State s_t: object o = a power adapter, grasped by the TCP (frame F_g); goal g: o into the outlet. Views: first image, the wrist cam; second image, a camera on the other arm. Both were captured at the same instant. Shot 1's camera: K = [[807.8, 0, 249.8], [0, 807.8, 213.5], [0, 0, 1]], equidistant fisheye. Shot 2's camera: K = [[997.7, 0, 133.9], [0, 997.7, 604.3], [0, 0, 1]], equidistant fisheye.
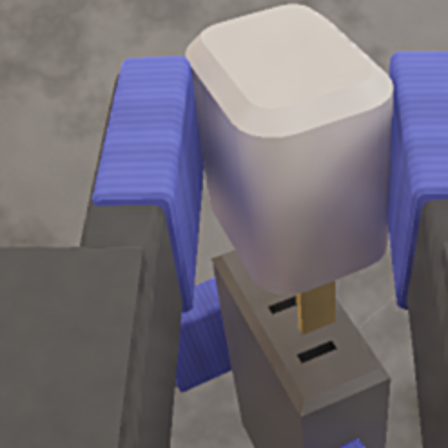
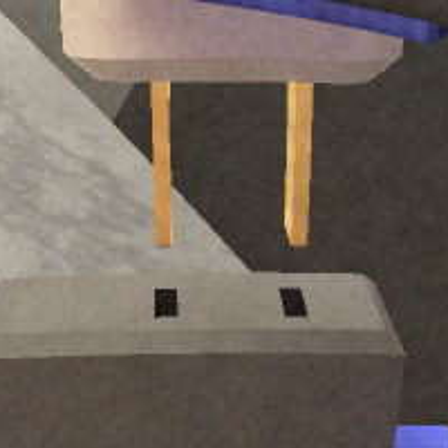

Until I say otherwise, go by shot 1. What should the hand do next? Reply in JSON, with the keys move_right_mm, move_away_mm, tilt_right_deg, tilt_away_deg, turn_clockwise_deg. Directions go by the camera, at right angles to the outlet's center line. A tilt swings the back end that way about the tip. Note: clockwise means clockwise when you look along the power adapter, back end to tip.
{"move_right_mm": -0.3, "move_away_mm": -0.1, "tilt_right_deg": 0, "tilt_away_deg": 0, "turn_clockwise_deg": 0}

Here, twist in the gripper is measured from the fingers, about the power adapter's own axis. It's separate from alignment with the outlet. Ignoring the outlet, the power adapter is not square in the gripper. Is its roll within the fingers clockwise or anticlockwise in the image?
Anticlockwise

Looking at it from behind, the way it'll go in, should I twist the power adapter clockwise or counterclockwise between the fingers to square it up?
clockwise

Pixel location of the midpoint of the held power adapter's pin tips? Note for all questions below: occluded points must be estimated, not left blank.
[301, 301]

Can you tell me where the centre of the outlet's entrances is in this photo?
[301, 327]

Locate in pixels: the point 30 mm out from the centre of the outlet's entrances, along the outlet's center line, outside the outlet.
[292, 205]

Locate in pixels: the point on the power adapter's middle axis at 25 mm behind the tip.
[294, 195]

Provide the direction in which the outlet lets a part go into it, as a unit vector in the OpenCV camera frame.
[0.09, 0.73, 0.67]

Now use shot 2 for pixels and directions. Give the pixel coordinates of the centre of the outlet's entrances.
[229, 301]

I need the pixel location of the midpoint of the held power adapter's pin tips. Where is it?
[229, 237]

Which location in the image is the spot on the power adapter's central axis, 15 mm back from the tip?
[230, 87]

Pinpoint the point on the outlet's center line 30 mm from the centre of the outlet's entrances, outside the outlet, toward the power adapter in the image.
[229, 2]

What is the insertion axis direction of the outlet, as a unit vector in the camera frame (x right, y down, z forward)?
[0.04, 0.75, 0.66]

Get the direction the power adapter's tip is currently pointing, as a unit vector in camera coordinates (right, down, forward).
[0.04, 0.75, 0.66]

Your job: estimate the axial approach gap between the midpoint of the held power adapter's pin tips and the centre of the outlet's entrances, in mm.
6.9

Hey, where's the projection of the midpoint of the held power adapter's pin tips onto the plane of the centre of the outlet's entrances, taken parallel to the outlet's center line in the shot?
[229, 300]

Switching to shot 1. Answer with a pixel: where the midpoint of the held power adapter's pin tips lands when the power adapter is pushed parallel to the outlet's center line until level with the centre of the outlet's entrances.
[303, 326]

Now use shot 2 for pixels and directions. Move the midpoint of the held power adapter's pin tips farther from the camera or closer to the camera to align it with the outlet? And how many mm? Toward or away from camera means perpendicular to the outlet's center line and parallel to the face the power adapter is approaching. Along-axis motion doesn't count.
0.3 mm closer
